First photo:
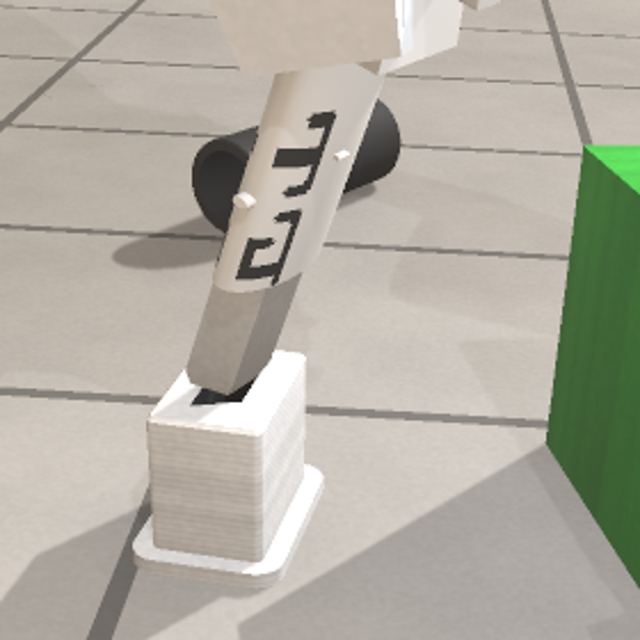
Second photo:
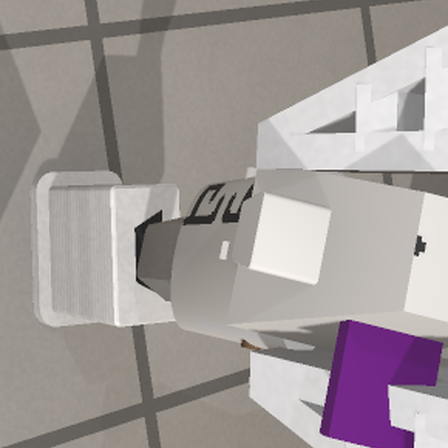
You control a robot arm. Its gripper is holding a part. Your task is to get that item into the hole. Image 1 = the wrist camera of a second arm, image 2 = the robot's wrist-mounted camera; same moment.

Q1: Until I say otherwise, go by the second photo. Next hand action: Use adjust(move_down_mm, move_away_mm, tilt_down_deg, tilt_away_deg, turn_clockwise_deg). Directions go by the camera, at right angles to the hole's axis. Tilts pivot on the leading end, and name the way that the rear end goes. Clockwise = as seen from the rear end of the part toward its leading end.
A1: adjust(0.0, 0.0, 2, 19, -16)
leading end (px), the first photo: (229, 376)
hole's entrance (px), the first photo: (229, 383)
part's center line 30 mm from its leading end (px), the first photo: (331, 79)
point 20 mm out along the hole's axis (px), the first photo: (225, 173)
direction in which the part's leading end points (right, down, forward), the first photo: [-0.33, 0.71, 0.62]
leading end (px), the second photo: (153, 254)
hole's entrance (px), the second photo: (149, 254)
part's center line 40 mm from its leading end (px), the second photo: (353, 260)
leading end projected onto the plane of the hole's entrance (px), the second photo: (149, 254)
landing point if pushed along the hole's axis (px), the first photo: (229, 383)
